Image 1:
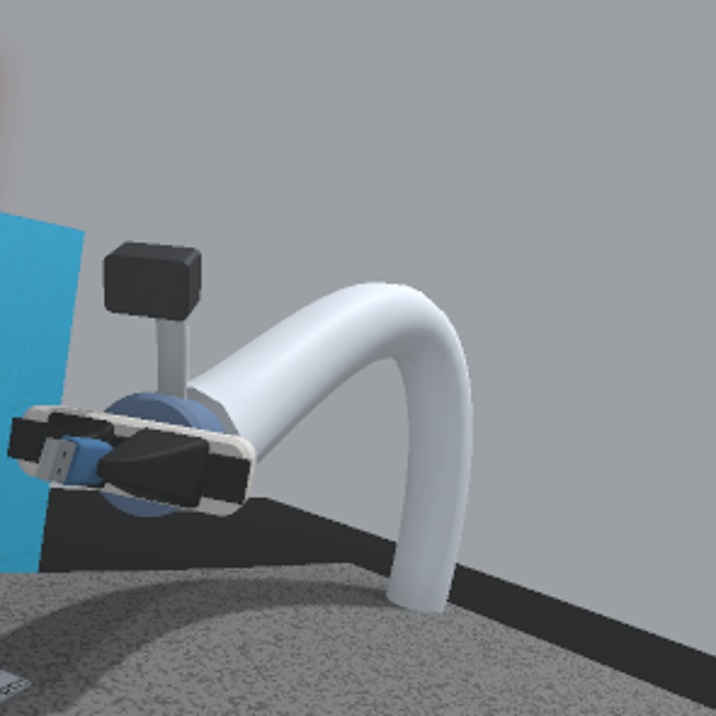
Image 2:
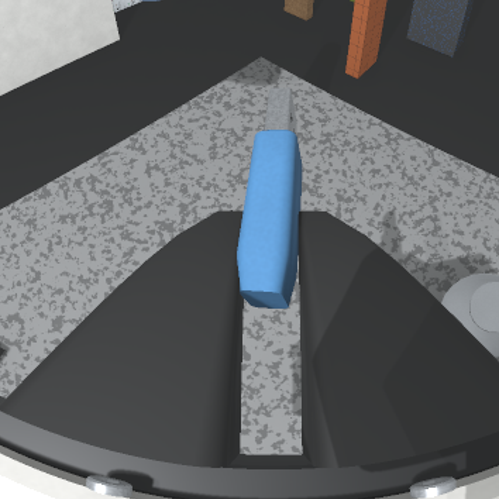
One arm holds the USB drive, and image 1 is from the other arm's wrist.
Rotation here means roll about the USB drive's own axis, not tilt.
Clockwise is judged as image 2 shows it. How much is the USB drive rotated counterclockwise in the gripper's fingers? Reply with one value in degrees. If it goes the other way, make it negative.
9
